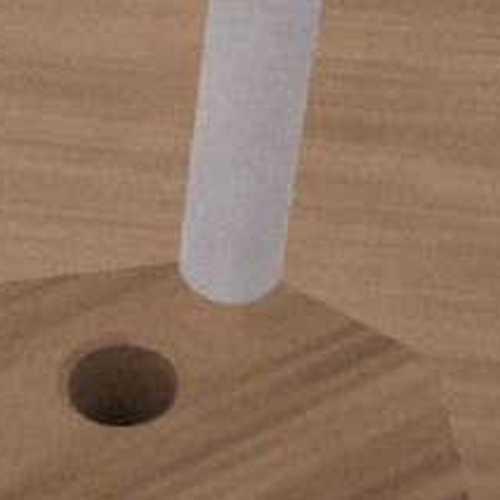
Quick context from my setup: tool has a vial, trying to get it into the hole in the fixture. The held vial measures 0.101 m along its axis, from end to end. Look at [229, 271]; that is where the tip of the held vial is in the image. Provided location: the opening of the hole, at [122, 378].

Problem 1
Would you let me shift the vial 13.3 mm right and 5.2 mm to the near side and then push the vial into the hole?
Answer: No. That move goes the wrong way. Swing the vial's upper end 6° left, pivoting on its lower end. Shift the vial 13.3 mm left and 5.2 mm to the near side. Then slide it straight in.
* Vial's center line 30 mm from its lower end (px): [254, 78]
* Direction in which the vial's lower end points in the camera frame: [-0.11, 0.75, 0.65]
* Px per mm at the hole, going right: 8.3
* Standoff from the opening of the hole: 12.3 mm
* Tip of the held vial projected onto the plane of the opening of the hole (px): [230, 342]
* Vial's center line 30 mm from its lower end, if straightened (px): [225, 84]
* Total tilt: 7°
